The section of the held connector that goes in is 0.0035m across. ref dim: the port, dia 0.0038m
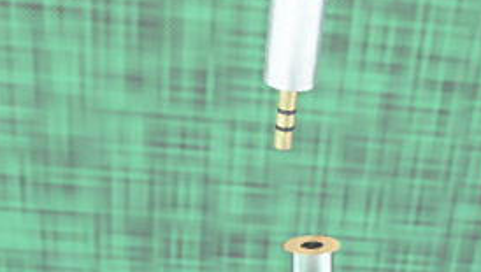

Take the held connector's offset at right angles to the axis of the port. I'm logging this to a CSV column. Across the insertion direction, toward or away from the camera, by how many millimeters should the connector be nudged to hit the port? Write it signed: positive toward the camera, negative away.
26.2
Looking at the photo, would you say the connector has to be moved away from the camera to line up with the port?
No
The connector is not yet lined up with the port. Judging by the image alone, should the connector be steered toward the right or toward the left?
Toward the right
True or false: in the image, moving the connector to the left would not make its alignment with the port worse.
False
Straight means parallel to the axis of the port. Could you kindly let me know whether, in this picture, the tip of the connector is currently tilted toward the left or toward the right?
The tip is tilted toward the left.
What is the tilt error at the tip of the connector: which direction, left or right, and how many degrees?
Left, 6.8°
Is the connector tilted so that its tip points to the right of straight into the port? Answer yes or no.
no
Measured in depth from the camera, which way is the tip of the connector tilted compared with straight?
Away from the camera
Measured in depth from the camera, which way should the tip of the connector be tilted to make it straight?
Toward the camera
